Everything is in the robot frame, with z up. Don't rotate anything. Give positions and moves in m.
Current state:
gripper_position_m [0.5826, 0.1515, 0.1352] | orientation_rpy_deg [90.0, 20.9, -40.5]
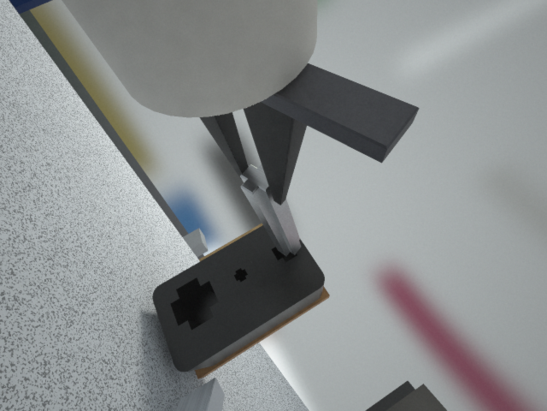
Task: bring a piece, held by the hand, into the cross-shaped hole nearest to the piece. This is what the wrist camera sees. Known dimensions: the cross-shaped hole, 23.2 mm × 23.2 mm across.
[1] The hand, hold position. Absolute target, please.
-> [0.5826, 0.1515, 0.1352]
